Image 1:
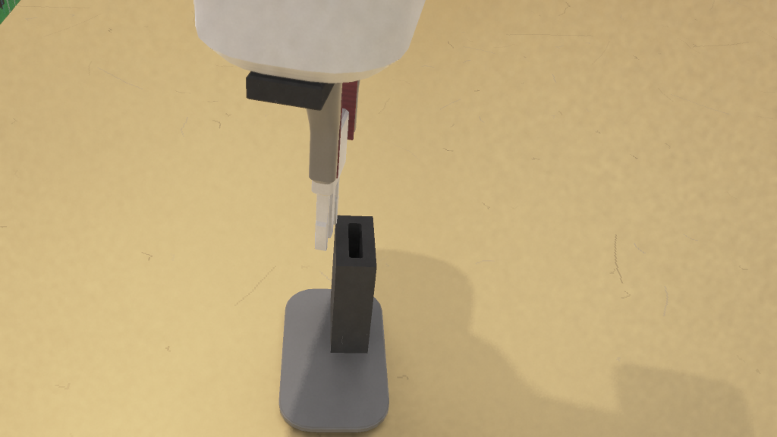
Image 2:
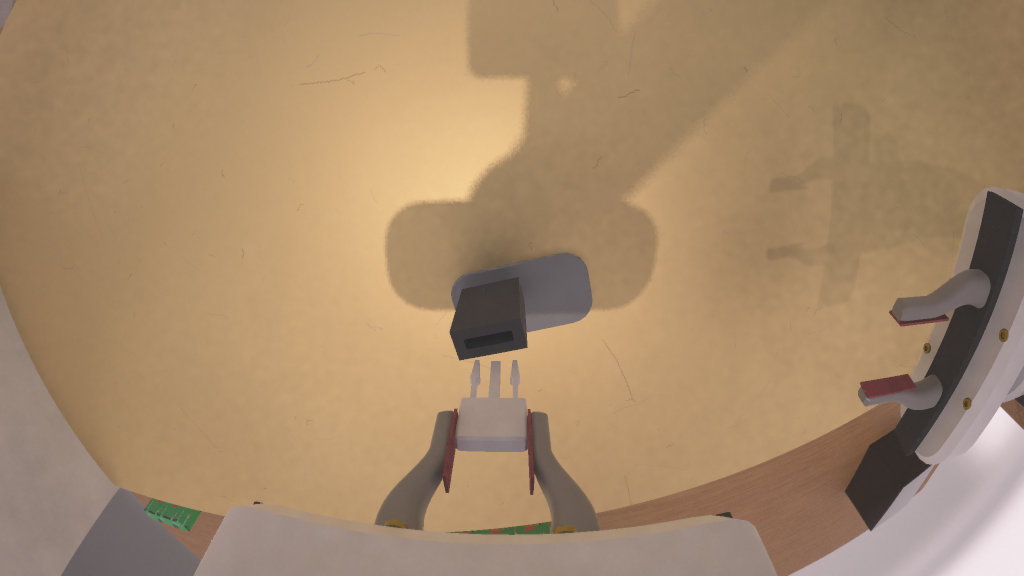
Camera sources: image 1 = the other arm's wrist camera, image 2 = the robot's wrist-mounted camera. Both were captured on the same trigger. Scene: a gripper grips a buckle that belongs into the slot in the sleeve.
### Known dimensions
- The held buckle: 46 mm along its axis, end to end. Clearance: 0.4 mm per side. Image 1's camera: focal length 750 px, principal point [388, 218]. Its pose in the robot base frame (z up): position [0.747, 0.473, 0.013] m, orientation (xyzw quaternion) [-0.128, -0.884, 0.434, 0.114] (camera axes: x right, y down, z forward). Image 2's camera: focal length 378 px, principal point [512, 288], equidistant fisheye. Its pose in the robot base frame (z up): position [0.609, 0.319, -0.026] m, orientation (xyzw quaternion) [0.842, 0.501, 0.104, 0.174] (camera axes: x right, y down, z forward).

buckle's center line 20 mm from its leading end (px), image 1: [328, 189]
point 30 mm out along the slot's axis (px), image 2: [484, 386]
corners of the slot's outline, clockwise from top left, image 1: [348, 222], [361, 223], [363, 258], [349, 257]
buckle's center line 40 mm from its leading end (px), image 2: [491, 433]

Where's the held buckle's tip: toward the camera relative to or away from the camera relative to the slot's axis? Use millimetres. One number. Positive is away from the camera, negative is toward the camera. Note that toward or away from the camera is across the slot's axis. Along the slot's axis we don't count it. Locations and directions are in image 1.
-1

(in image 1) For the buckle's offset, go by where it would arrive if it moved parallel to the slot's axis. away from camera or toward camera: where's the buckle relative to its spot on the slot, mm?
toward camera, 1 mm
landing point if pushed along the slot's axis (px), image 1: [325, 240]
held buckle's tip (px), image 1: [326, 235]
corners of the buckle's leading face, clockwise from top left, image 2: [474, 359], [517, 360], [517, 368], [475, 368]
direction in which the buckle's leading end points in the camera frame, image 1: [-0.09, 0.80, 0.60]
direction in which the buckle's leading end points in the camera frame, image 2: [0.00, -0.40, 0.92]
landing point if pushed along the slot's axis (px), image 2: [496, 361]

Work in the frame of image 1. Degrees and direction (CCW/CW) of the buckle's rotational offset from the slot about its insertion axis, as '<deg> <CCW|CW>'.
12.9 CW

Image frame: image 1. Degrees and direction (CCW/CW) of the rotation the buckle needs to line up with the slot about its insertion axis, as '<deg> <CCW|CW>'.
12.9 CCW
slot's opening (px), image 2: [488, 340]
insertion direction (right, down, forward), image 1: [-0.09, 0.80, 0.60]
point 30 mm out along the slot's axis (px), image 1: [361, 171]
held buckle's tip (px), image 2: [496, 364]
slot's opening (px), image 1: [355, 240]
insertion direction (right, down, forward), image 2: [0.00, -0.40, 0.92]
